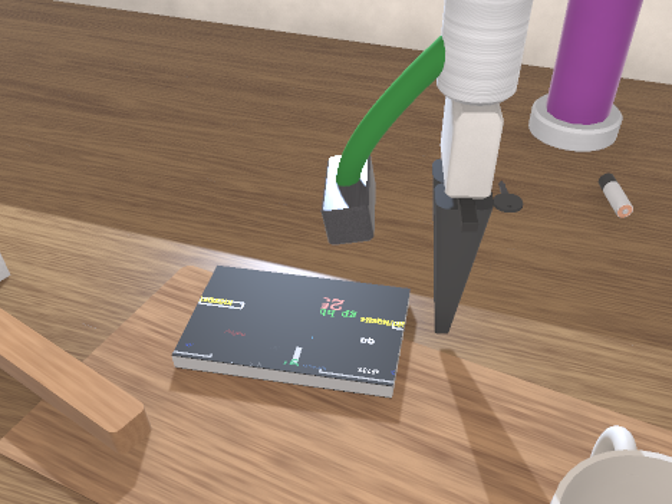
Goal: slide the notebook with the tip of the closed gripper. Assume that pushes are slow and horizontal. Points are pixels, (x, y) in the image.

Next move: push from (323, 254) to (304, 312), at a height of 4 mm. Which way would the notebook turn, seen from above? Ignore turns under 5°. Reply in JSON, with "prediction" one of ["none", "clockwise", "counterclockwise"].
{"prediction": "none"}
